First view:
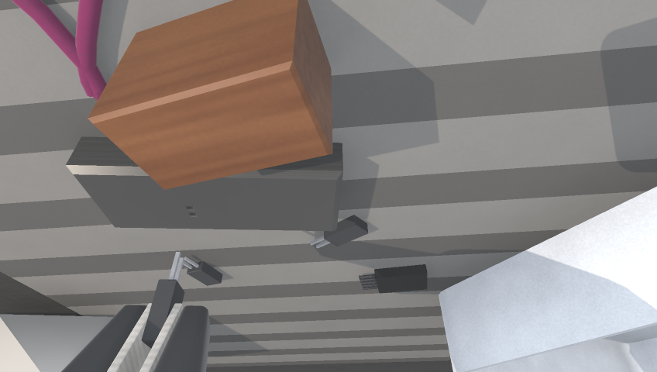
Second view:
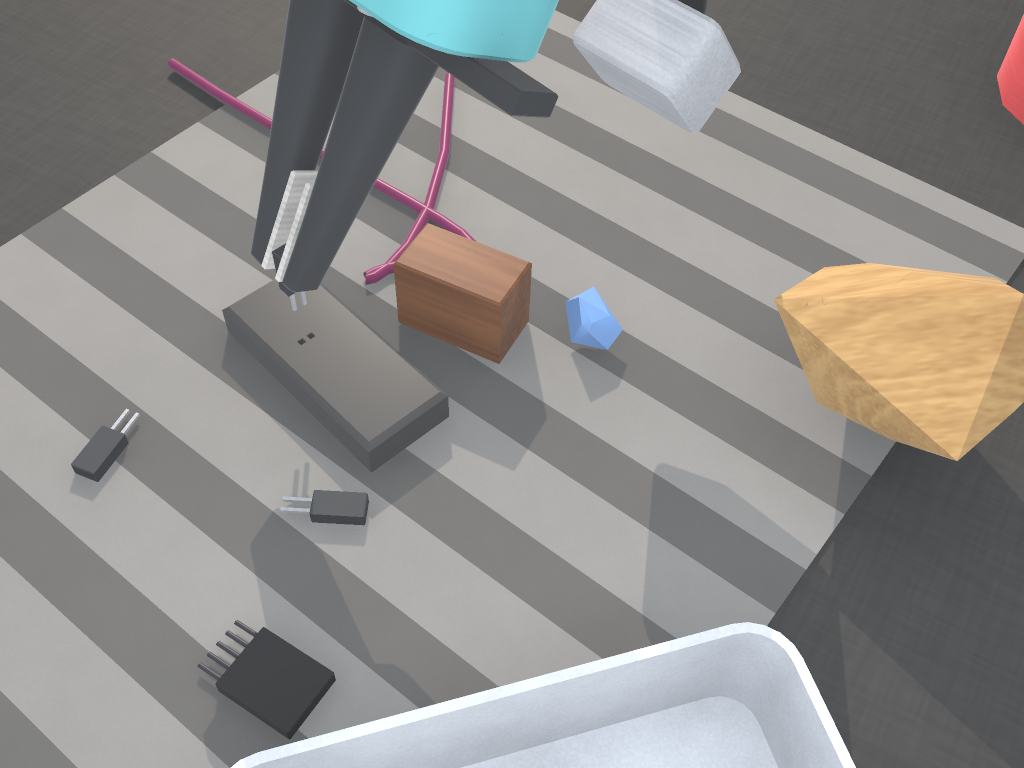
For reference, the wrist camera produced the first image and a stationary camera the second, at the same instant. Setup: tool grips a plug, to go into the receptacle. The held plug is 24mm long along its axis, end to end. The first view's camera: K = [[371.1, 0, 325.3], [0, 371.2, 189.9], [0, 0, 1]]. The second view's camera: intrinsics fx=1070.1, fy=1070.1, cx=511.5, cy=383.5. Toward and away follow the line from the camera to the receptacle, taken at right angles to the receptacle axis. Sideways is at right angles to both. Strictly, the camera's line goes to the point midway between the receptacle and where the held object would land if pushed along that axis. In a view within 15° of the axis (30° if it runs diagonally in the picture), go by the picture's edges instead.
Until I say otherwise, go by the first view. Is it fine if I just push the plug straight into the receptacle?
Yes. It's lined up and straight, so push it straight in.
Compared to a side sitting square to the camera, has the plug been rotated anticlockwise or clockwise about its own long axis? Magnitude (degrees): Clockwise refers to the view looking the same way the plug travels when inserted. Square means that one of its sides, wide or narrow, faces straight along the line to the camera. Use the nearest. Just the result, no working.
21.4° anticlockwise
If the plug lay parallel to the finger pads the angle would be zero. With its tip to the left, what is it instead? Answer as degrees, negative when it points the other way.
-0.1
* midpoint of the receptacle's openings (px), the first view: (191, 211)
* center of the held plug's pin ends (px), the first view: (180, 255)
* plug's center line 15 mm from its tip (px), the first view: (166, 308)
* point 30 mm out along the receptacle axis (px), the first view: (165, 309)
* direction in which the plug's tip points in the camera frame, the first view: [0.00, -0.80, 0.61]
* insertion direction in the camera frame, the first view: [0.00, -0.80, 0.61]
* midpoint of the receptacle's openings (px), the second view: (306, 338)
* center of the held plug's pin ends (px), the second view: (299, 306)
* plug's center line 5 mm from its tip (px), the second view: (297, 295)
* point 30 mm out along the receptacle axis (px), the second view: (293, 270)
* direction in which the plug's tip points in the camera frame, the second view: [-0.02, 0.62, 0.79]
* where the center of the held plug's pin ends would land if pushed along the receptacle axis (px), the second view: (305, 338)
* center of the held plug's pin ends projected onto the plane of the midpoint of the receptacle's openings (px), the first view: (191, 212)
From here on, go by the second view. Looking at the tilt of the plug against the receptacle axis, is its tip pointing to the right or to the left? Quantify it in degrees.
0.0°
